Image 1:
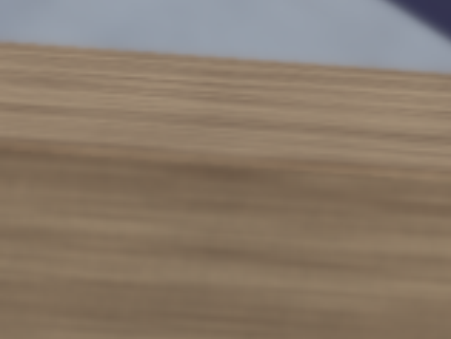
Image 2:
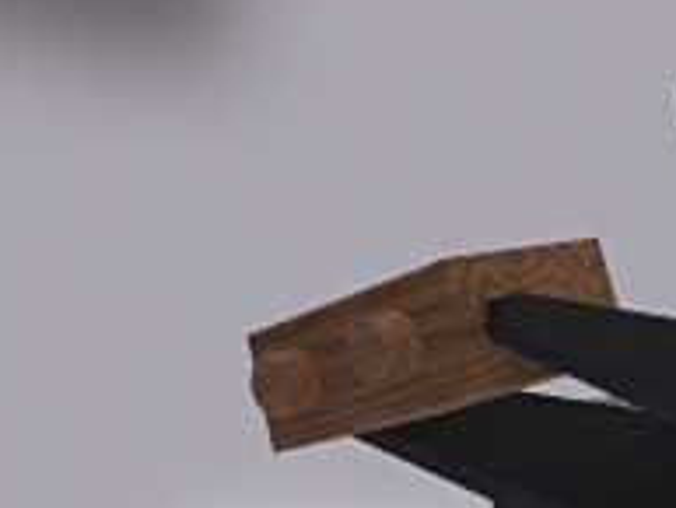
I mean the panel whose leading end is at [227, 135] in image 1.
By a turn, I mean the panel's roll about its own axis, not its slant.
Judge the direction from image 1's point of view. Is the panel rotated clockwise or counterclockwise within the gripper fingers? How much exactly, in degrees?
Clockwise, 4°

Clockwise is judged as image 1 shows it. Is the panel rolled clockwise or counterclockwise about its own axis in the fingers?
Clockwise

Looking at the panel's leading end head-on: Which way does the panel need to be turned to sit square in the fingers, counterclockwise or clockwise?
Clockwise

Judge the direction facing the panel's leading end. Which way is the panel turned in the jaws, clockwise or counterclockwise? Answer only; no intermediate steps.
Counterclockwise
